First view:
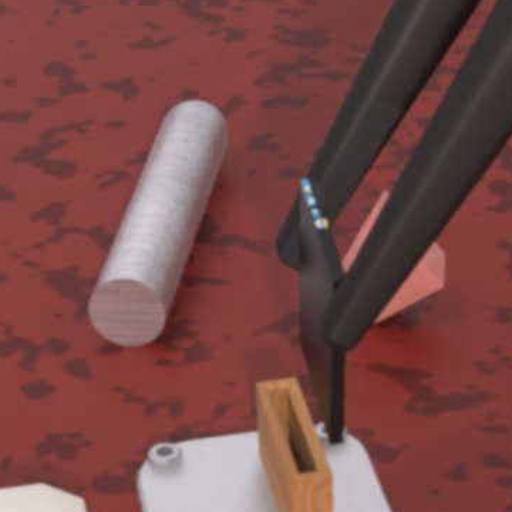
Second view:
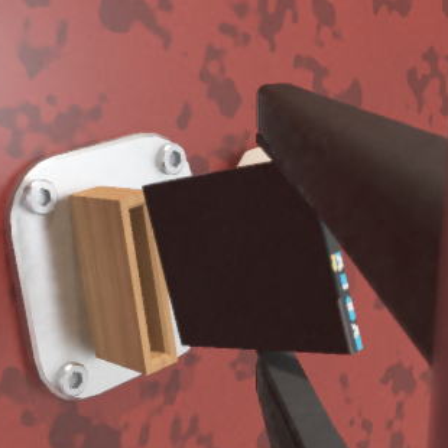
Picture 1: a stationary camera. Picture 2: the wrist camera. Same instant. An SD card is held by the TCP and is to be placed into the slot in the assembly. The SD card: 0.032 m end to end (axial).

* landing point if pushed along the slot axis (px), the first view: [322, 442]
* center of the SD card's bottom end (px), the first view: [320, 392]
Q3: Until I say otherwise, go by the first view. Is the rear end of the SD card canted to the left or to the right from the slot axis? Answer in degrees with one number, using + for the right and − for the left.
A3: 1.7
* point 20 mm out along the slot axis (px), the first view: [288, 317]
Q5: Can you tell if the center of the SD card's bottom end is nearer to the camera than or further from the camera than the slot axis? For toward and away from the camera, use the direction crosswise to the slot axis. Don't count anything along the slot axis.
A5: nearer
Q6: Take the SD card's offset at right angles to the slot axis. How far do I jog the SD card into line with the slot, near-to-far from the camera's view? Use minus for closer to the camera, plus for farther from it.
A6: +4.7 mm
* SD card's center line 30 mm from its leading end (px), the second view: [322, 254]
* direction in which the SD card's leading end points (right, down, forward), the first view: [0.04, 0.76, 0.64]
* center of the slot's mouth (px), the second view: [149, 283]
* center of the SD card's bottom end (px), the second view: [166, 264]
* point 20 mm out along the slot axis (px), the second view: [240, 303]
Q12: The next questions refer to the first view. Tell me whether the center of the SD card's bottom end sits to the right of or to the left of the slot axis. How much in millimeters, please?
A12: right, 4.5 mm
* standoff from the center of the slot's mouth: 9.3 mm
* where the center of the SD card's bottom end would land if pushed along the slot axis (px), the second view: [126, 256]
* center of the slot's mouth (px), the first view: [292, 426]
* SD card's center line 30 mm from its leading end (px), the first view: [322, 238]
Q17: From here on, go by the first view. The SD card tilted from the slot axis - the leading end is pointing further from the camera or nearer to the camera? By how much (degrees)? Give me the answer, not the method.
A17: further, 9.6 deg
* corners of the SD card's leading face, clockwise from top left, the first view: [299, 342], [312, 341], [343, 444], [329, 445]
